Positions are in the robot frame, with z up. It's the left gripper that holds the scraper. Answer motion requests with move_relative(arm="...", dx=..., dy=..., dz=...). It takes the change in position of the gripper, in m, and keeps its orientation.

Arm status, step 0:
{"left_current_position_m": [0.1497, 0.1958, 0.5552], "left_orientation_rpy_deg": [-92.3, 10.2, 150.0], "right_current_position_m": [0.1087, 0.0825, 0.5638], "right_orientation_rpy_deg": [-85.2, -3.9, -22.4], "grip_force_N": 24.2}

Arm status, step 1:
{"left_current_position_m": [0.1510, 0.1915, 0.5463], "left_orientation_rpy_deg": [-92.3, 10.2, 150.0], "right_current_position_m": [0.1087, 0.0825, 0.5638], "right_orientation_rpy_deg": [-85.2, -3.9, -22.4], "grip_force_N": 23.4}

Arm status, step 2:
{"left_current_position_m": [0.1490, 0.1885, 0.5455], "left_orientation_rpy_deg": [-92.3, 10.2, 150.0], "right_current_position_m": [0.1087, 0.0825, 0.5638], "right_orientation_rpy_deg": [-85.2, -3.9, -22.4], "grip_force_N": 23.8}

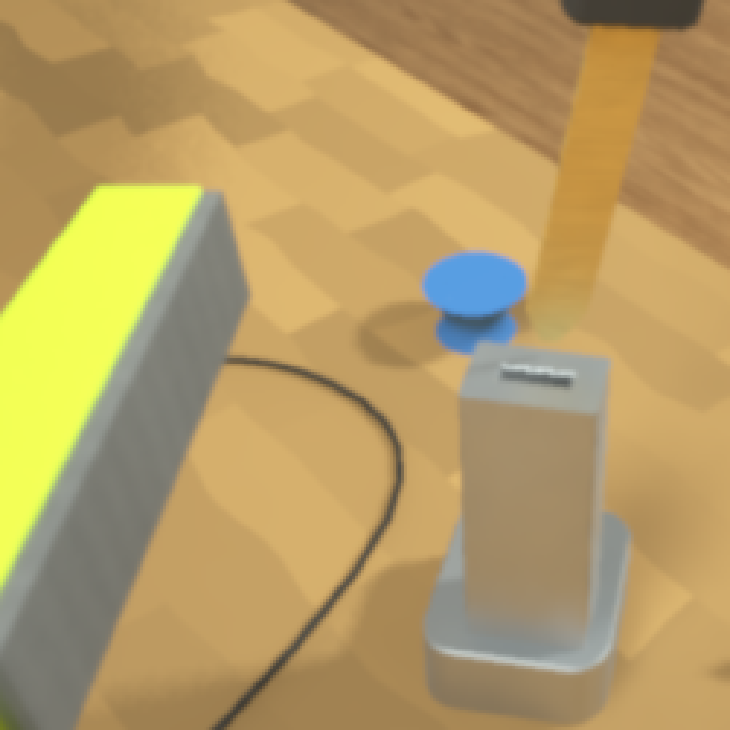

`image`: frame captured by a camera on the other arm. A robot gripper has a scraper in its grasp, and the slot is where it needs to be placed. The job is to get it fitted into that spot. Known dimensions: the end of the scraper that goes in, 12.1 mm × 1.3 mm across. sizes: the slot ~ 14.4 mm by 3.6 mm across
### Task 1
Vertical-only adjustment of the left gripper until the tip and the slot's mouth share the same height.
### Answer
move_relative(arm="left", dx=0.0000, dy=0.0000, dz=-0.0042)

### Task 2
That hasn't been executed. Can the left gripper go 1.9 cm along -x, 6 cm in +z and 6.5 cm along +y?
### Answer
move_relative(arm="left", dx=-0.0190, dy=0.0650, dz=0.0600)

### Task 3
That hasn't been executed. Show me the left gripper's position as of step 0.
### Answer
[0.1497, 0.1958, 0.5552]
